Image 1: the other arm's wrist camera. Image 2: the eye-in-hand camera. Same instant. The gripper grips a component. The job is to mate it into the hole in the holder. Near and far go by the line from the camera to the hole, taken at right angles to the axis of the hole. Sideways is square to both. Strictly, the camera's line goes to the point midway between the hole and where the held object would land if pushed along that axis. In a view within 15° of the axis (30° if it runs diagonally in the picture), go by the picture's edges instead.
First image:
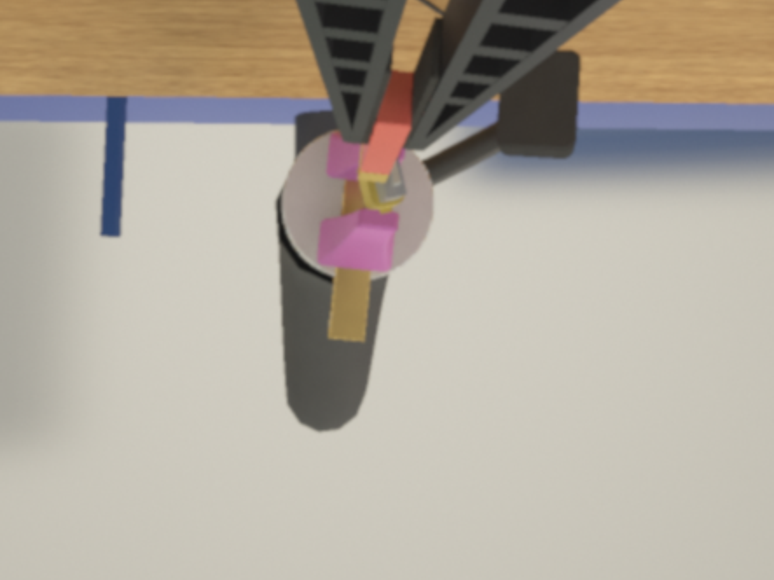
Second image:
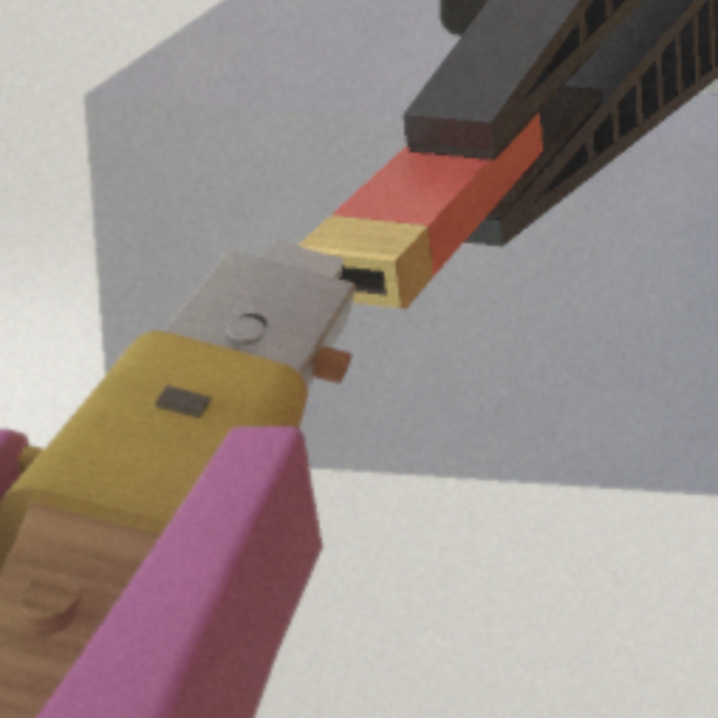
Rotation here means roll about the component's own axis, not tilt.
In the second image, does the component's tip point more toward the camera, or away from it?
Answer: Away
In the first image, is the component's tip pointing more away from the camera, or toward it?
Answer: Toward
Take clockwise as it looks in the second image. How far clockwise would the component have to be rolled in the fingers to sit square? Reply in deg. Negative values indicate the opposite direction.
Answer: -18.8
